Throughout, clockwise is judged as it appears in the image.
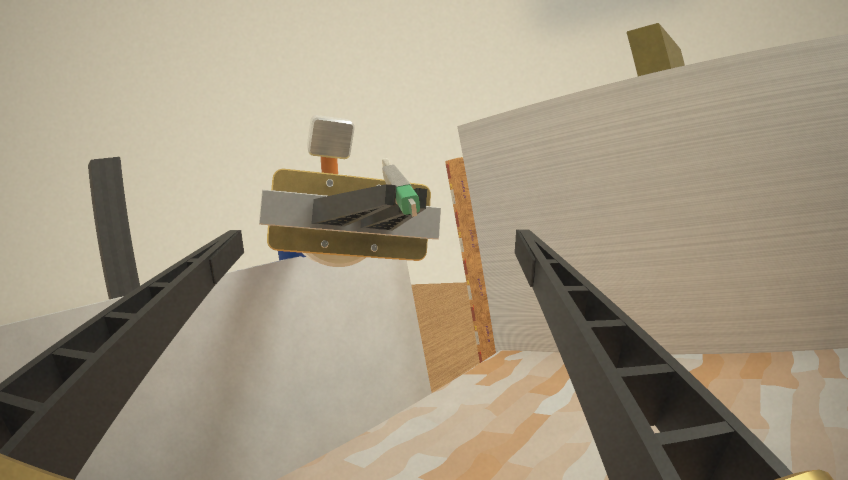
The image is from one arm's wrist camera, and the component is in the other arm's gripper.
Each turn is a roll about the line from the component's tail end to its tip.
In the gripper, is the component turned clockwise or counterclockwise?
Counterclockwise
